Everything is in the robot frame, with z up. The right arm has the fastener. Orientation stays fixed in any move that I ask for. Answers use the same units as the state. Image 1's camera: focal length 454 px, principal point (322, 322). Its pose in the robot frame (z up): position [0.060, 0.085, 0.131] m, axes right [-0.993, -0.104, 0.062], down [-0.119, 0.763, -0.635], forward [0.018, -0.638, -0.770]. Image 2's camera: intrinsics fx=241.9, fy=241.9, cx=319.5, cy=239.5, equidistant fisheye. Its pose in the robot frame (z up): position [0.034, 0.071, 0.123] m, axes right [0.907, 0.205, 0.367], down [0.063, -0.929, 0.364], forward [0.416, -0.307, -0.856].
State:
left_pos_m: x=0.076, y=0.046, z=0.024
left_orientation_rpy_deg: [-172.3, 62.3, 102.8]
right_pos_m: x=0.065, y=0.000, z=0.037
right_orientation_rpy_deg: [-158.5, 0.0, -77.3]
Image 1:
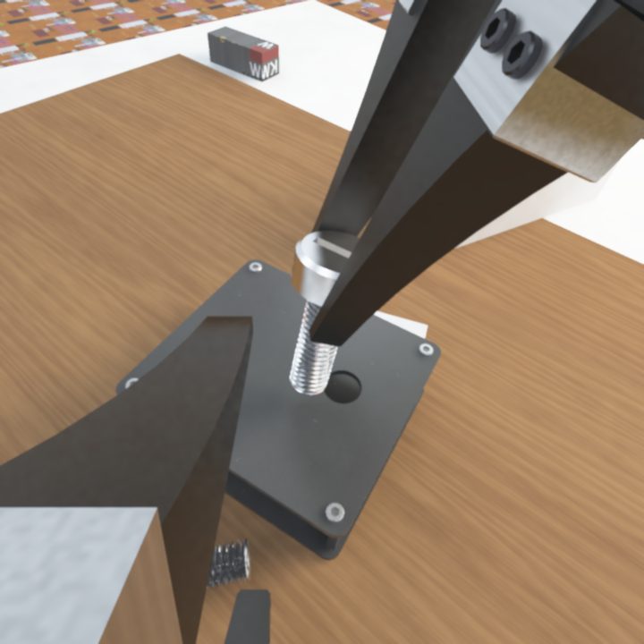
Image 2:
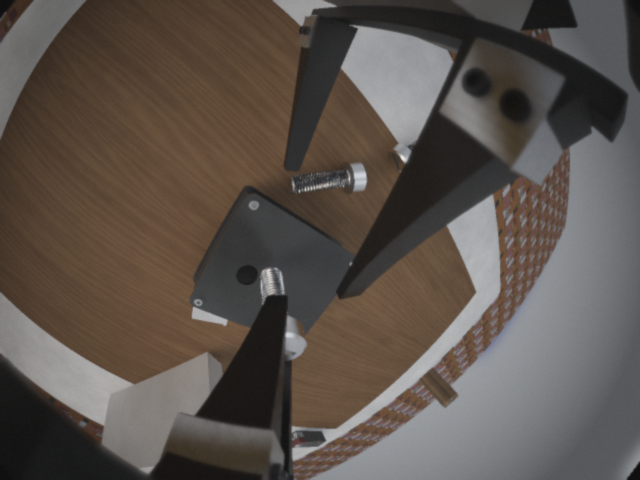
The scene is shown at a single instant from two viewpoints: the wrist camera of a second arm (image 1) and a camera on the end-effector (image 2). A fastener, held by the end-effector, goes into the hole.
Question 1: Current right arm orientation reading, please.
[-158.5, 0.0, -77.3]
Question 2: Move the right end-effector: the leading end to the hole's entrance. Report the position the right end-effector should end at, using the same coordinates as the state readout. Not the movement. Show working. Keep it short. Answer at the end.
Now at x=0.065, y=0.000, z=0.037
Move by x=-0.012, y=-0.007, z=-0.011
x: 0.065 - 0.012 = 0.053
y: 0.000 - 0.007 = -0.007
z: 0.037 - 0.011 = 0.026
So: x=0.053, y=-0.007, z=0.026
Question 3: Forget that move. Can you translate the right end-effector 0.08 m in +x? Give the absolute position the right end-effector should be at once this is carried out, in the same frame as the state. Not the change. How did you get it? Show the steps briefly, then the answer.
Now at x=0.065, y=0.000, z=0.037
Move by x=0.080, y=0.000, z=0.000
x: 0.065 + 0.080 = 0.145
y: 0.000 + 0.000 = 0.000
z: 0.037 + 0.000 = 0.037
So: x=0.145, y=0.000, z=0.037
